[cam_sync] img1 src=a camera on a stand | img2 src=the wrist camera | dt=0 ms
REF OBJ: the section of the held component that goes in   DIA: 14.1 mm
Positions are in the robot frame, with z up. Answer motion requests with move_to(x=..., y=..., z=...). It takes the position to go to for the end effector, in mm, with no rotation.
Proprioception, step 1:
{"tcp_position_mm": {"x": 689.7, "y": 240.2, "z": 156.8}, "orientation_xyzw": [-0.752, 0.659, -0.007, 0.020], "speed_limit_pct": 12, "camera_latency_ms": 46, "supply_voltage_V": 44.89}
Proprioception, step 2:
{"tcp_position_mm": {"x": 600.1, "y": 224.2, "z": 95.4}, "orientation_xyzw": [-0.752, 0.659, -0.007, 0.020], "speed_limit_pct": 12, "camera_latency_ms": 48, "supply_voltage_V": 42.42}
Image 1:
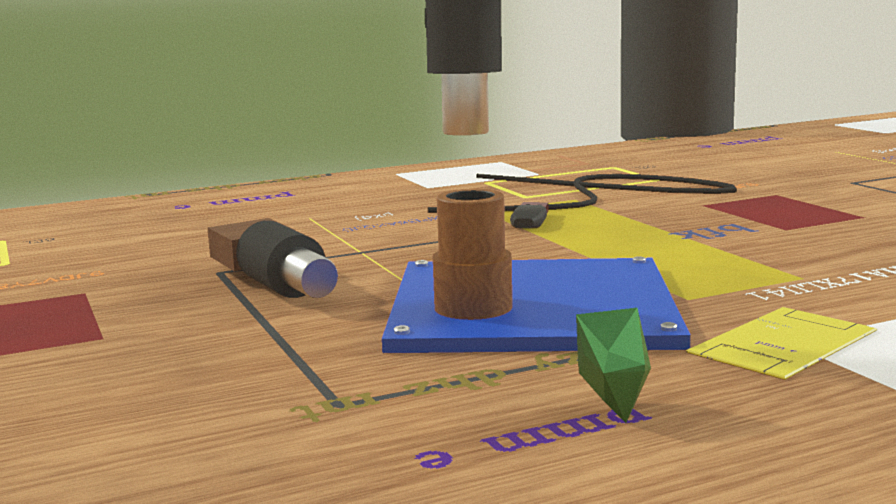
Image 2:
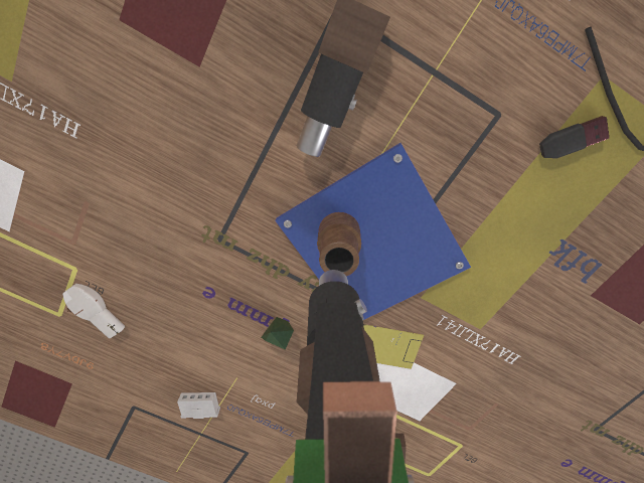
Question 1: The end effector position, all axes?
{"x": 600.1, "y": 224.2, "z": 95.4}
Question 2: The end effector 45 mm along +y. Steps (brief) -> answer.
Now at {"x": 600.1, "y": 224.2, "z": 95.4}
Move by {"x": 0.0, "y": 45.0, "z": 0.0}
x: 600.1 + 0.0 = 600.1
y: 224.2 + 45.0 = 269.2
z: 95.4 + 0.0 = 95.4
=> move_to(x=600.1, y=269.2, z=95.4)
